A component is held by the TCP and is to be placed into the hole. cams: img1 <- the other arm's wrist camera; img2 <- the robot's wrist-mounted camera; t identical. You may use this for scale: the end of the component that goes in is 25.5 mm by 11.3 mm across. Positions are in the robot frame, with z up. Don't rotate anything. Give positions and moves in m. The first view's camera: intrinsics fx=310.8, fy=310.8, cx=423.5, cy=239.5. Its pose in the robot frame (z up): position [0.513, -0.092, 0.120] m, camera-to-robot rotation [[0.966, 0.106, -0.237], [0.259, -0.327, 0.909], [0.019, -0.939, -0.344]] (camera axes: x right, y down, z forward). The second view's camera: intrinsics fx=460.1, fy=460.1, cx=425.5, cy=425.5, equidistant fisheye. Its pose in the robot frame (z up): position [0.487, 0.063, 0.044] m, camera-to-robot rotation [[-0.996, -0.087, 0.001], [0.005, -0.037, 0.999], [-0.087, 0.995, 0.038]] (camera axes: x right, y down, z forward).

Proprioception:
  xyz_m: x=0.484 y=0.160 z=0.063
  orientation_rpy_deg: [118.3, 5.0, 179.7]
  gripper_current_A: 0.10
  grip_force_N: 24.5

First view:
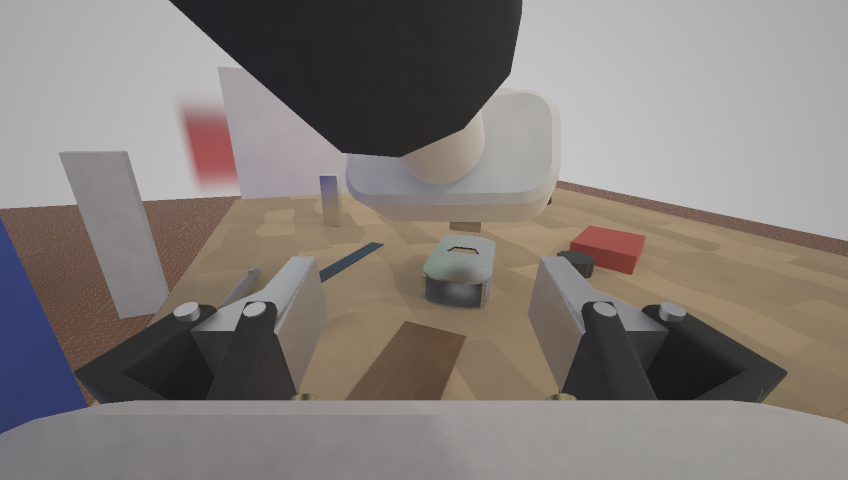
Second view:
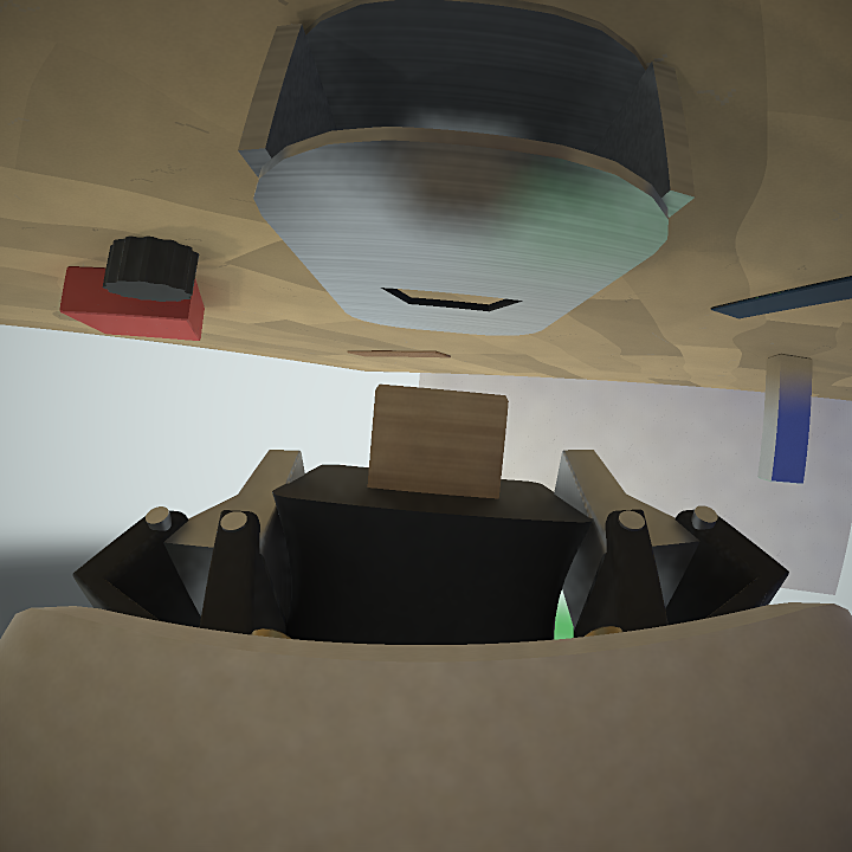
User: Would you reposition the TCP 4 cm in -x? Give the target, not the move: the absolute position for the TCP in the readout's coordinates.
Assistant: x=0.444 y=0.160 z=0.063
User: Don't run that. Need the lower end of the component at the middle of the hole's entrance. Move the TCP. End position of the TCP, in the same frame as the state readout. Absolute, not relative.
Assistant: x=0.484 y=0.160 z=0.044
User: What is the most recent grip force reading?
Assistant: 24.5 N
